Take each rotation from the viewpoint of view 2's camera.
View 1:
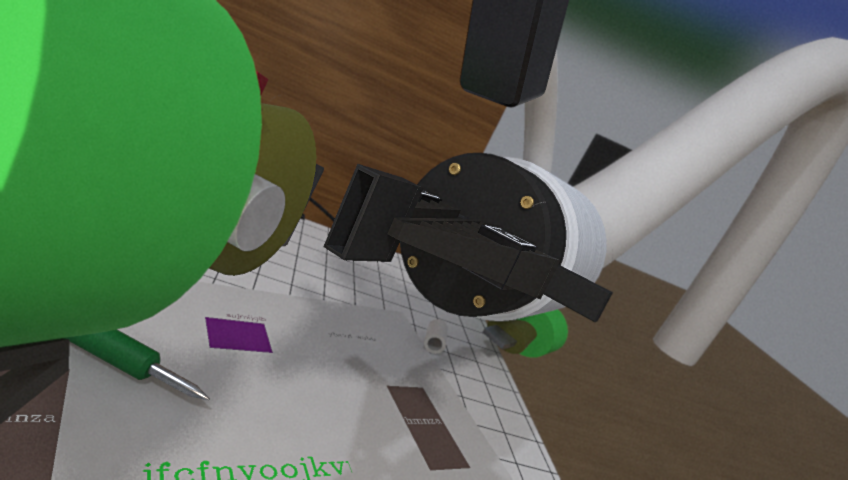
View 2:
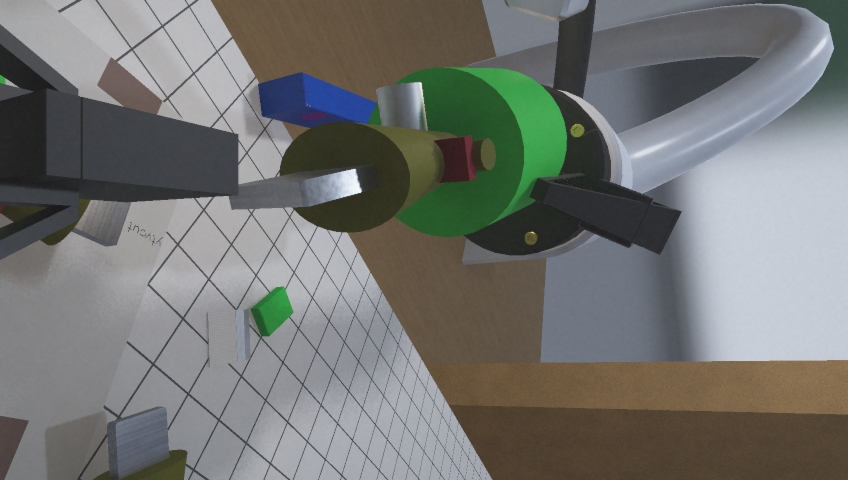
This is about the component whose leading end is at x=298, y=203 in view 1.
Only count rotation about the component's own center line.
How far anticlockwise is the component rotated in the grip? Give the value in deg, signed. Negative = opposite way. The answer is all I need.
26
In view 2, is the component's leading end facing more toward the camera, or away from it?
toward
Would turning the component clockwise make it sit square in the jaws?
yes
